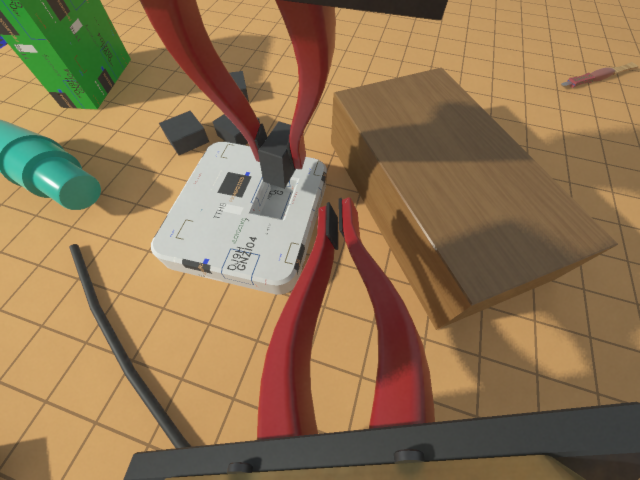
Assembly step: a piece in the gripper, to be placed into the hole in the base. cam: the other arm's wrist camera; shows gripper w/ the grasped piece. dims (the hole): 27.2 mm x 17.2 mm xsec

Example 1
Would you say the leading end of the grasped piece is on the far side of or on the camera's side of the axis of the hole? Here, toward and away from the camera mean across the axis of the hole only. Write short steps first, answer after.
Leading end at (283, 170), hole at (275, 195)
Gap along the axis ≈ 11.1 mm
Pushed straight in, it lands at (284, 184)
Its miss has a component of 9.2 px away from the camera
Scale that way ≈ 1.41 px/mm
Offset = 9.2 / 1.41 = 6.5 mm
=> far side
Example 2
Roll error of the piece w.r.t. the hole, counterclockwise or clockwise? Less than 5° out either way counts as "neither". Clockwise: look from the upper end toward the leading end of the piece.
clockwise
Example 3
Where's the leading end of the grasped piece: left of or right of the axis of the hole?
right
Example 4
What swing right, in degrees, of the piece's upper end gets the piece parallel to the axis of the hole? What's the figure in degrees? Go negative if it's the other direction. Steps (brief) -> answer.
Leading end at (283, 170)
20 mm back along its center line: (280, 141)
If it were straight, that would be at (279, 142)
The difference has a component of 1.6 px right
At about 2.12 px/mm, that's 1.6 / 2.12 = 0.8 mm
Its upper end leans asin(0.8 / 20) = 2° that way, so its leading end points left
=> -2
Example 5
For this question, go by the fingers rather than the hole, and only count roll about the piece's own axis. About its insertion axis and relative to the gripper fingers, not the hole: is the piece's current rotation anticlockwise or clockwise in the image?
clockwise
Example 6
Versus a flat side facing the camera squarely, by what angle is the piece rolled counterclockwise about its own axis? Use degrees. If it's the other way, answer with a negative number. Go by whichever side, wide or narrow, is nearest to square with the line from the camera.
-28
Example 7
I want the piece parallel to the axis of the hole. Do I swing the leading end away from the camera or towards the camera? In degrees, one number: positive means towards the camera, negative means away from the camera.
0
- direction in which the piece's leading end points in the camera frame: [-0.05, 0.52, 0.86]
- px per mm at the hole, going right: 1.8
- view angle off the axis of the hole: 38°
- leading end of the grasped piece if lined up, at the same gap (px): (272, 182)
